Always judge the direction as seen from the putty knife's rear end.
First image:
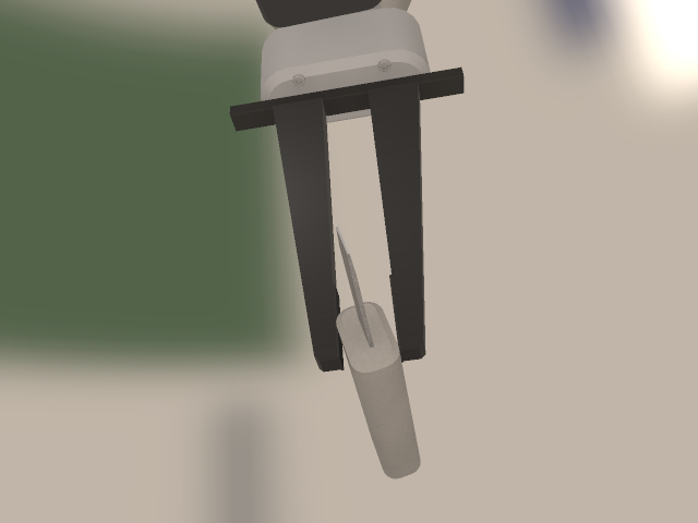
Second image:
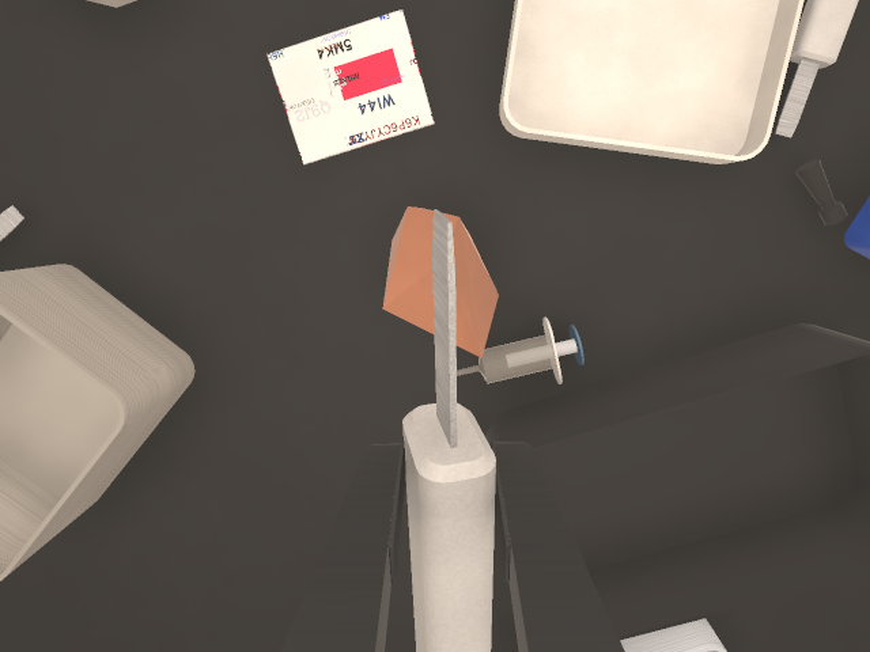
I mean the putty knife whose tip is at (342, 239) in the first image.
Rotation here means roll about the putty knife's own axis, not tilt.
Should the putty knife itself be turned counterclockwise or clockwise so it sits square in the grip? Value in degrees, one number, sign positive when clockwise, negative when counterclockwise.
-14
